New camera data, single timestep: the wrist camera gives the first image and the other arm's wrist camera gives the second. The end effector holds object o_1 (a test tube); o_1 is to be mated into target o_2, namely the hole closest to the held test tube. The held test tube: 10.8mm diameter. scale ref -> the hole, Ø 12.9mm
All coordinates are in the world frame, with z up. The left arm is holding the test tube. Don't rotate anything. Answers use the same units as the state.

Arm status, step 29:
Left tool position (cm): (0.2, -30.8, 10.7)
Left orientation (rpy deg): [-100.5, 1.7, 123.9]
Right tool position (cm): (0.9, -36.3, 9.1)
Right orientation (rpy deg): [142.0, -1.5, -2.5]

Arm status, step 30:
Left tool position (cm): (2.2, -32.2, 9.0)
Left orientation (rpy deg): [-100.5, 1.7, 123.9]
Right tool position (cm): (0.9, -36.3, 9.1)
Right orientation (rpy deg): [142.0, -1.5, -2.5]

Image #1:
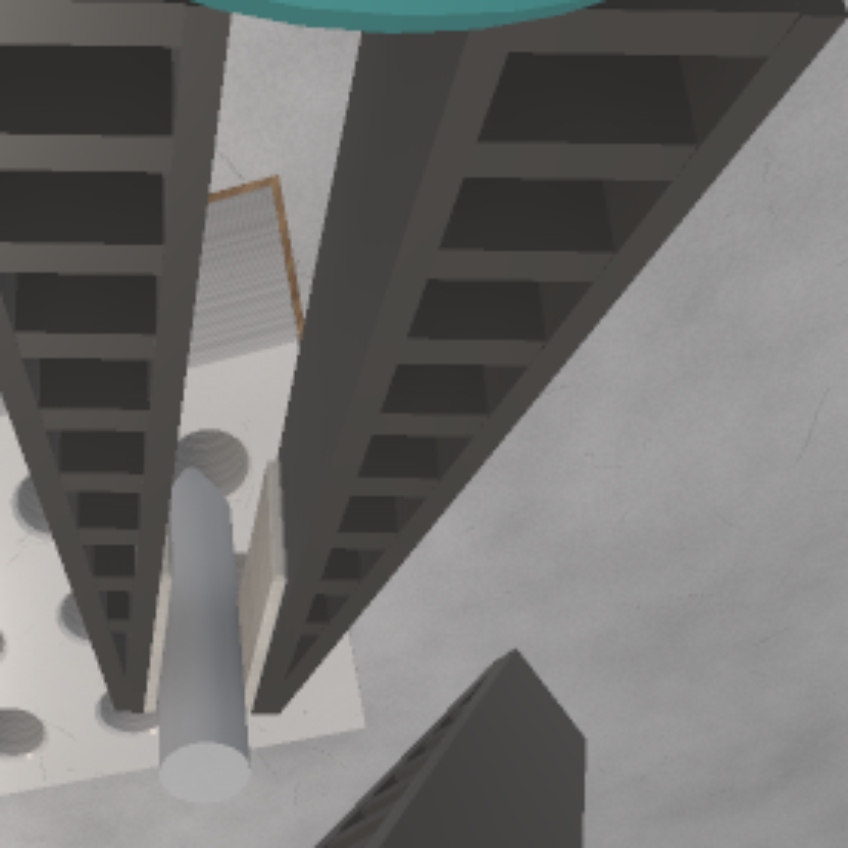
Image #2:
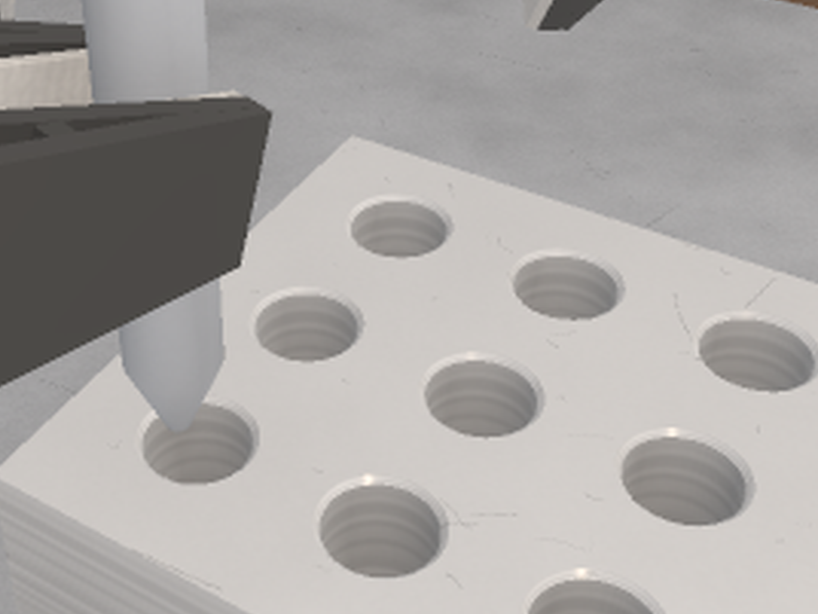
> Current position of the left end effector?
(2.2, -32.2, 9.0)
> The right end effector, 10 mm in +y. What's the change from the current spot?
(0.0, 1.0, 0.0)
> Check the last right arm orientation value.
[142.0, -1.5, -2.5]
